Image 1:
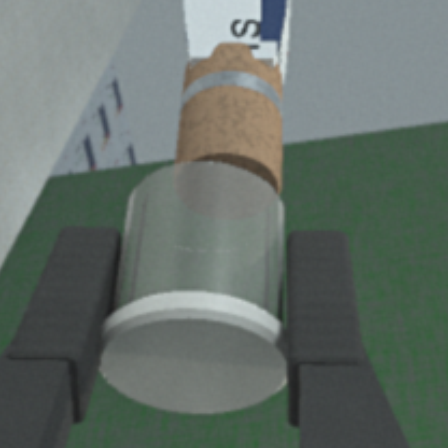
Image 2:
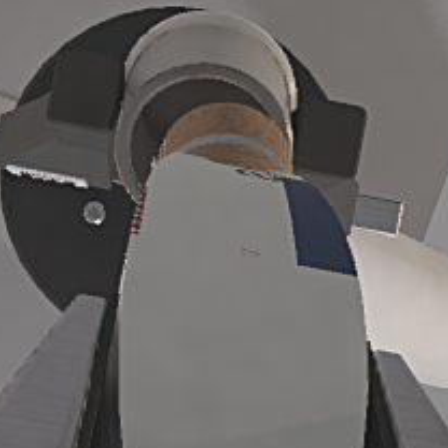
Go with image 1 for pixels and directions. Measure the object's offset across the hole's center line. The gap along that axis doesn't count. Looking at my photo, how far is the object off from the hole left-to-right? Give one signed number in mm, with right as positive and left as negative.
+3.0 mm

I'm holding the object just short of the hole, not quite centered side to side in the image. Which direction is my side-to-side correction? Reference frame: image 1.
Leftward.

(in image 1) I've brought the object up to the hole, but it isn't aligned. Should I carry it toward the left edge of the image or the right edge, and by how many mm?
The left edge, 3.0 mm
